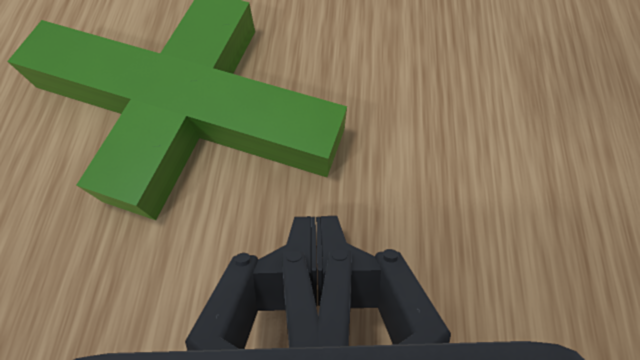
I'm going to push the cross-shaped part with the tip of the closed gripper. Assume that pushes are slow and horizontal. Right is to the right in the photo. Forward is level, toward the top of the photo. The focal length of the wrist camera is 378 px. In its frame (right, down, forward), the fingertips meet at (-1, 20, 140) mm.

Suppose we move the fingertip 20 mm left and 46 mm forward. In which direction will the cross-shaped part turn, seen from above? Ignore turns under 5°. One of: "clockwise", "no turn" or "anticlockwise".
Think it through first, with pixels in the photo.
The push goes from (316, 233) to (269, 126).
In the photo, it goes mostly up.
The center of mass is at (180, 96).
The push's line passes right of the center of mass.
Pushing up, right of the center of mass, turns it counterclockwise.
Answer: anticlockwise

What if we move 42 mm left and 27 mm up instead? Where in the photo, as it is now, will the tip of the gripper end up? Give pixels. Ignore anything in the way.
(177, 209)
